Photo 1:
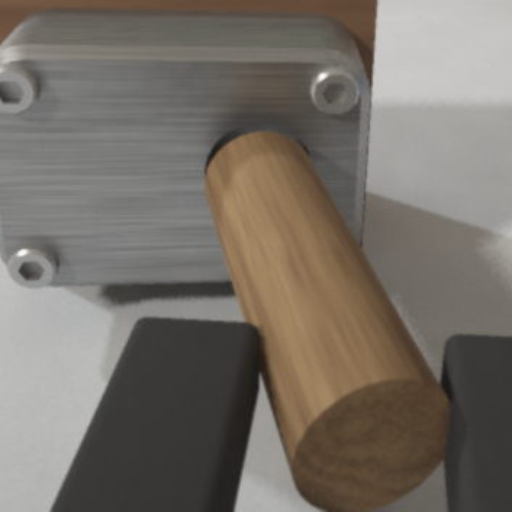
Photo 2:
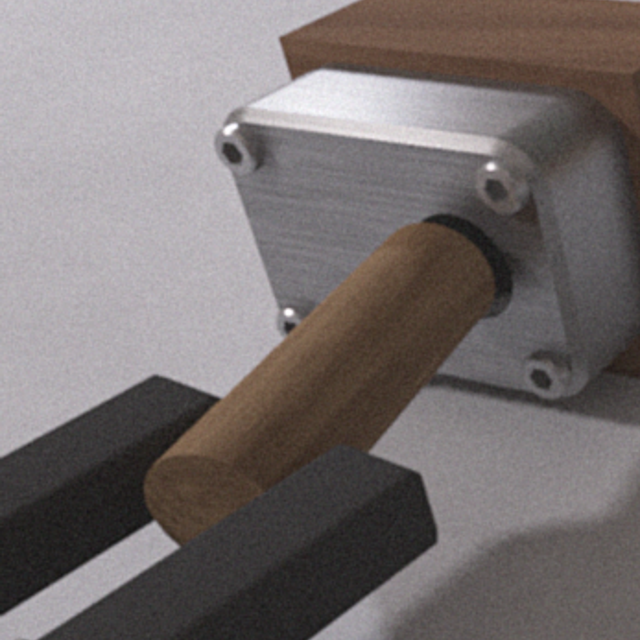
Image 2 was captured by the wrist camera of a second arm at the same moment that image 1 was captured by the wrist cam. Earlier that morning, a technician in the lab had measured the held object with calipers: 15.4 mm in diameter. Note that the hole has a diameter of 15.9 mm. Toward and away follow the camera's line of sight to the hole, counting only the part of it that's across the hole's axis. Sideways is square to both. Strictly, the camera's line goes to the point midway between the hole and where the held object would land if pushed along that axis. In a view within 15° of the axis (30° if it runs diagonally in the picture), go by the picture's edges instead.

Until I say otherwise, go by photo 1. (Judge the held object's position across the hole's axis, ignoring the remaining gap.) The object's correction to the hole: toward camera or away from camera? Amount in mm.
Away from camera, 1 mm.
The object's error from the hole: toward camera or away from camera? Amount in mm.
Toward camera, 1 mm.
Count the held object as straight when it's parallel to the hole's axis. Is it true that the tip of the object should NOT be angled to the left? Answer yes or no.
yes
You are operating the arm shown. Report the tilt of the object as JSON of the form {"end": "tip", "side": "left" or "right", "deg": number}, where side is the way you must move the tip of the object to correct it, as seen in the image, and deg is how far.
{"end": "tip", "side": "right", "deg": 12}
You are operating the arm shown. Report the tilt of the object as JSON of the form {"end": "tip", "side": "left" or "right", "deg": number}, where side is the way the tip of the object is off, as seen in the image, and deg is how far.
{"end": "tip", "side": "left", "deg": 12}
